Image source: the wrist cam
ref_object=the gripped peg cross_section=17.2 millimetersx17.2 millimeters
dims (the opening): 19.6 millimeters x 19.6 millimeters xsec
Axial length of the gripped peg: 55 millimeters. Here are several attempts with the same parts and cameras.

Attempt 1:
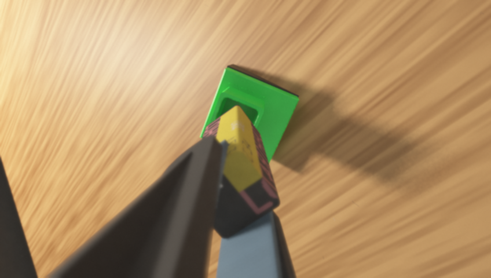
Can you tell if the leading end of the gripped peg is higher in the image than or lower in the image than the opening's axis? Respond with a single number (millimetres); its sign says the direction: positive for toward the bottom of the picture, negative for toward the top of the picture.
-1.9

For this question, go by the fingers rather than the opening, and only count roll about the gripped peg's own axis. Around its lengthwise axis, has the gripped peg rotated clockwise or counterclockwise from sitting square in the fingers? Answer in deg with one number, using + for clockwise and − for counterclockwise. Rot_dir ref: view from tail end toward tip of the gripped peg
0
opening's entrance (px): (234, 121)

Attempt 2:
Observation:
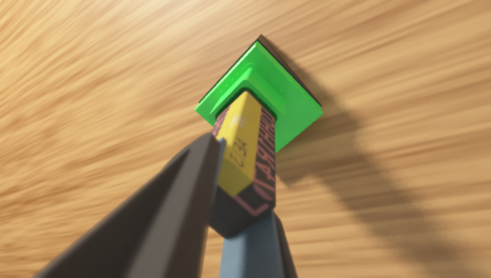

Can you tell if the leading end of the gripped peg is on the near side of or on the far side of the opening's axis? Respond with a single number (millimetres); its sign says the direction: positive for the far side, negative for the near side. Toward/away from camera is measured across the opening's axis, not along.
-0.3

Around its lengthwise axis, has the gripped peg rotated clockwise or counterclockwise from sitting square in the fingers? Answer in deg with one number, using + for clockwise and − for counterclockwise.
-9
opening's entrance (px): (246, 118)

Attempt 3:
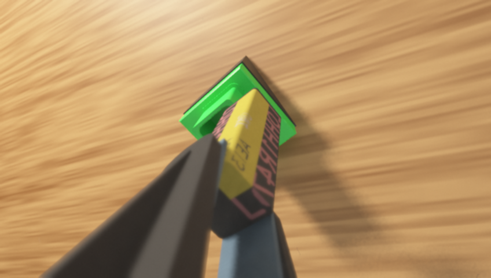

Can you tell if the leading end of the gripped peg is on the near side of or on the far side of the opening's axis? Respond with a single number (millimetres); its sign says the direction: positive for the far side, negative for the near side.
-14.8

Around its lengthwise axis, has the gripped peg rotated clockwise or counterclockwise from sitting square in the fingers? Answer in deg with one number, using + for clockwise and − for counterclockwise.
-4
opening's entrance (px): (226, 133)

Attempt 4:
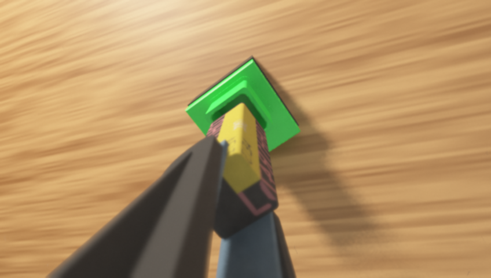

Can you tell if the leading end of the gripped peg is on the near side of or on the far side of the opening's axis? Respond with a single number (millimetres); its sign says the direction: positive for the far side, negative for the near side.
0.0

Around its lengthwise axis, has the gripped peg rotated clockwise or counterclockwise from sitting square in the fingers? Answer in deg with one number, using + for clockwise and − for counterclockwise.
0
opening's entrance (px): (239, 121)

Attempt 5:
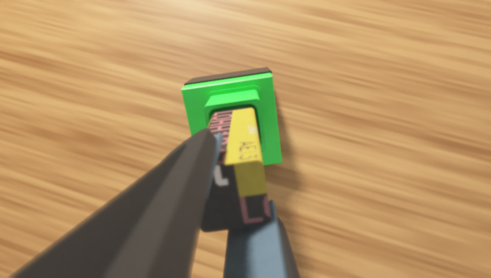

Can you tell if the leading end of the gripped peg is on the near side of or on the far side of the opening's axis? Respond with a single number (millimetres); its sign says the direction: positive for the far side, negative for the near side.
-0.4

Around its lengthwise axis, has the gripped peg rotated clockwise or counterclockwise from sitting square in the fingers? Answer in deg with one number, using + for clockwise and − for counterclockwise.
+27
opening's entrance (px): (235, 129)

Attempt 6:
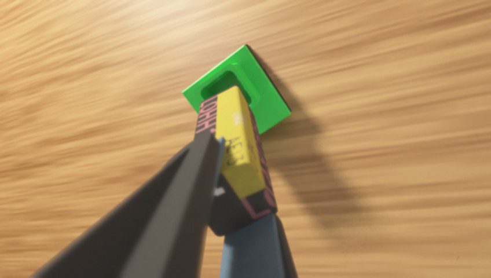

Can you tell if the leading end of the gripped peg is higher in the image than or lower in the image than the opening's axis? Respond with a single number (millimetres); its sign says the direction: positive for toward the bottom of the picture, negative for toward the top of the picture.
+2.8

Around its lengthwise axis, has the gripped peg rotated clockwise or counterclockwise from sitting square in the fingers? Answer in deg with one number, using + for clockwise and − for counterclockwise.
+9
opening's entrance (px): (225, 97)

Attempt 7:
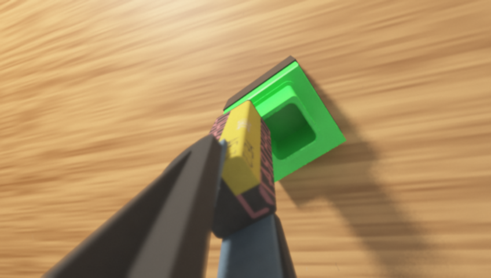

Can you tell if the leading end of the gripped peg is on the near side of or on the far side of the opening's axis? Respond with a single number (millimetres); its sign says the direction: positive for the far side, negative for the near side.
-3.9

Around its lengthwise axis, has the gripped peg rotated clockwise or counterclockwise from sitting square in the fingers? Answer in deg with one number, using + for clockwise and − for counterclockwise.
+3
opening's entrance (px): (286, 133)

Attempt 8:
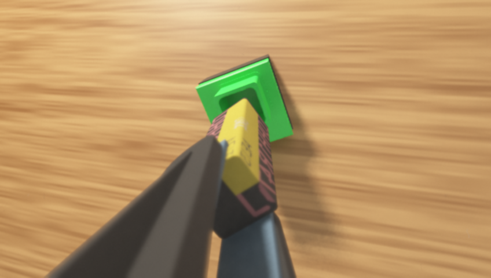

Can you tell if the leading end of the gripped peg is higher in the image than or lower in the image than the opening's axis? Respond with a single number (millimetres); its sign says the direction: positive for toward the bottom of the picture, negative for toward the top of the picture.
-1.2

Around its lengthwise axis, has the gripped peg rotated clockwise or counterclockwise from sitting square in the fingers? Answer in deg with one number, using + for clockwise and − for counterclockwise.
0
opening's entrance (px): (242, 111)
